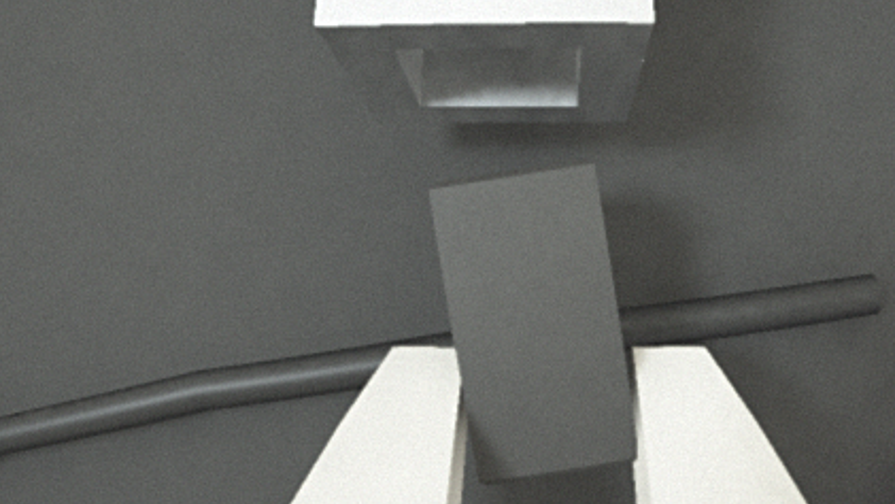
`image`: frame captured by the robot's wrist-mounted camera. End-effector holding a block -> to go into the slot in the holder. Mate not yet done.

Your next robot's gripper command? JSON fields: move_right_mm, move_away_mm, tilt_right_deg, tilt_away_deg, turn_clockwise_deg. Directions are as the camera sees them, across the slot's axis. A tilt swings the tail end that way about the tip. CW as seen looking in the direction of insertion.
{"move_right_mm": -2.0, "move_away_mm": -5.5, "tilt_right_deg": -10, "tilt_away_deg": -11, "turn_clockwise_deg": 0}
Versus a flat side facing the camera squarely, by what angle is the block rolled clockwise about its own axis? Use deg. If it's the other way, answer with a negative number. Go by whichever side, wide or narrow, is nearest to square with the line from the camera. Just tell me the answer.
-1.1
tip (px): x=512, y=172
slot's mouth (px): x=493, y=79
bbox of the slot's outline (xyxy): [393, 47, 581, 106]
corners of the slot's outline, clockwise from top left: x=393, y=49, x=581, y=47, x=576, y=106, x=420, y=106
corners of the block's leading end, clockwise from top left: x=435, y=182, x=585, y=158, x=578, y=164, x=450, y=185
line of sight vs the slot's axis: 70.4 degrees
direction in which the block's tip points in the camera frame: [-0.16, -0.99, 0.05]
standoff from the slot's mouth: 7.8 mm
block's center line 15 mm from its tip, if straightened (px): x=511, y=323
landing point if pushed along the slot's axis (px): x=513, y=98
